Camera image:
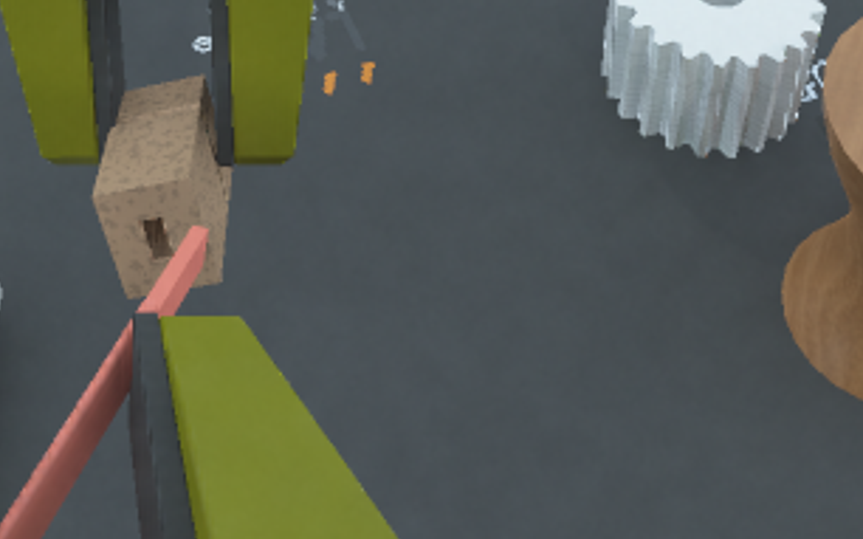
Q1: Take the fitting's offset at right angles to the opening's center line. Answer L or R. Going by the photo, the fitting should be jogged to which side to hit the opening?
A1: L
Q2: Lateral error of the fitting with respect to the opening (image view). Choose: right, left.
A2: Right
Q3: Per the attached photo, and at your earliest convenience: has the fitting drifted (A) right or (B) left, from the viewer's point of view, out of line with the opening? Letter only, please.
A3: A
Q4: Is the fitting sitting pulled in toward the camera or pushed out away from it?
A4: Pulled in toward the camera, 7.5 mm.
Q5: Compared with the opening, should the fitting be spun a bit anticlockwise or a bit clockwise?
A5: anticlockwise
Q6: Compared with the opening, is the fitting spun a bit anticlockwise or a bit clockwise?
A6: clockwise
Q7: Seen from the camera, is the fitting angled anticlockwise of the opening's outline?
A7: No
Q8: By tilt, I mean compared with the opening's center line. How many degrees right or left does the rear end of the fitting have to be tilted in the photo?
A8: 13° right.
